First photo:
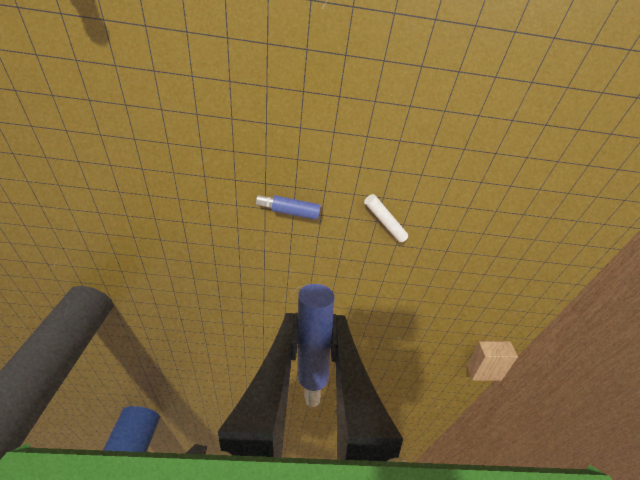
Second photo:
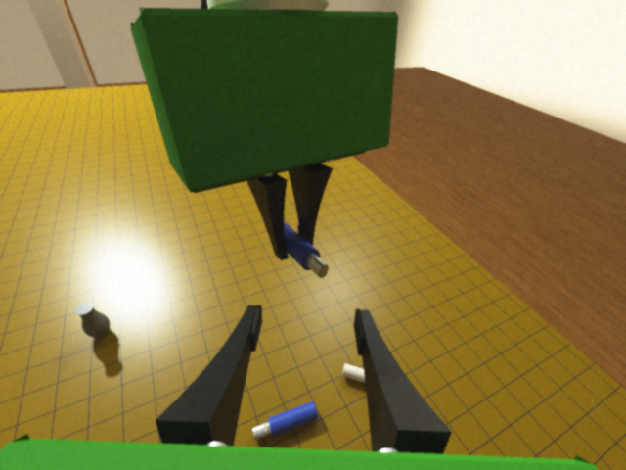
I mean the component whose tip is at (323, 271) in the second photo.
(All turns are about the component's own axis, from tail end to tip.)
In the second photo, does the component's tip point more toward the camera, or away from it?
toward
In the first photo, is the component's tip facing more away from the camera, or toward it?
away
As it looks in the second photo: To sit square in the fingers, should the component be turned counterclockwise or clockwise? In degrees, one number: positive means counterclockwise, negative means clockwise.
+16
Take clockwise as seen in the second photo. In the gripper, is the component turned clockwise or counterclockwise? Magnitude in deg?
clockwise, 16 degrees
